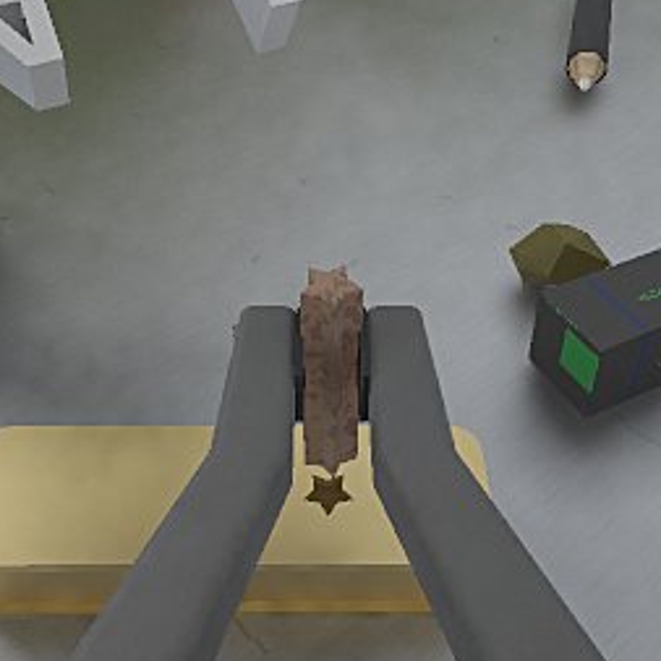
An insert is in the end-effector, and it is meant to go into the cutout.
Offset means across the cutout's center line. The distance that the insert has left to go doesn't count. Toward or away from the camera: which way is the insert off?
Toward the camera

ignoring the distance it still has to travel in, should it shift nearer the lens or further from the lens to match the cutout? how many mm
further from the lens, 5.3 mm

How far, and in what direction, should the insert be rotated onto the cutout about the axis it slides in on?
7 degrees clockwise

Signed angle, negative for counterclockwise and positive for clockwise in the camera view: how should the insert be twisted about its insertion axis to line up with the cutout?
7°

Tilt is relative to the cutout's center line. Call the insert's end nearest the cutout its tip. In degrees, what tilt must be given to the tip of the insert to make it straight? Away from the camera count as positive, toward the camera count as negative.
-5°

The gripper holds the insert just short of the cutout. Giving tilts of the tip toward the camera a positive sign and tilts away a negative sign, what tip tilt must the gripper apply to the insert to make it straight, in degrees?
+5°

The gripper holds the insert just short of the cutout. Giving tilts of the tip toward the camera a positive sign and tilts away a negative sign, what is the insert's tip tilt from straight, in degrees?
-5°
